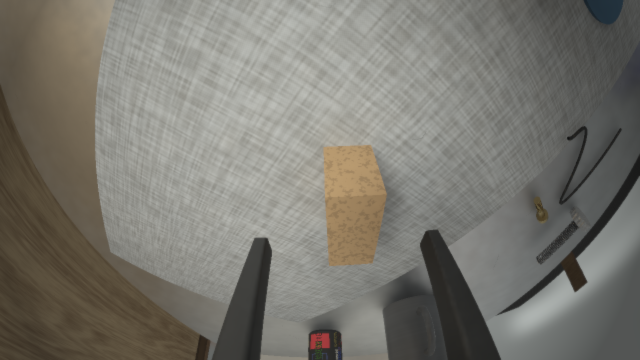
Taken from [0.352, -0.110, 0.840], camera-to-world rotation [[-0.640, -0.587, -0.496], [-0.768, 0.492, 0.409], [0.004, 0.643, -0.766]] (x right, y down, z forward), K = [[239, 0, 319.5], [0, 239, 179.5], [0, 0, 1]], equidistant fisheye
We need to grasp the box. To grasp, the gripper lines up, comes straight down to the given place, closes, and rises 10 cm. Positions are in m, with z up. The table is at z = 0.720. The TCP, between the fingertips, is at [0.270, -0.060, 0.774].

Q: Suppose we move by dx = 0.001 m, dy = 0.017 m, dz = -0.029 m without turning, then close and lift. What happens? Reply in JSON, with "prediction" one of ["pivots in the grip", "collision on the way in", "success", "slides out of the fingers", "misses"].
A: {"prediction": "success"}

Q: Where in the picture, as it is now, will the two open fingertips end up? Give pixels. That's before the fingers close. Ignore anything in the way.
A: [256, 214] and [382, 210]

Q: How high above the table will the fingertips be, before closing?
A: 0.026 m

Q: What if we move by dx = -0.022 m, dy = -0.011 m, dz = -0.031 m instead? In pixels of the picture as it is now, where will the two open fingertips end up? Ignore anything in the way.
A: [316, 211] and [434, 205]

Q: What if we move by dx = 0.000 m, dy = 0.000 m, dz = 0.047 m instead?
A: [257, 340] and [448, 326]
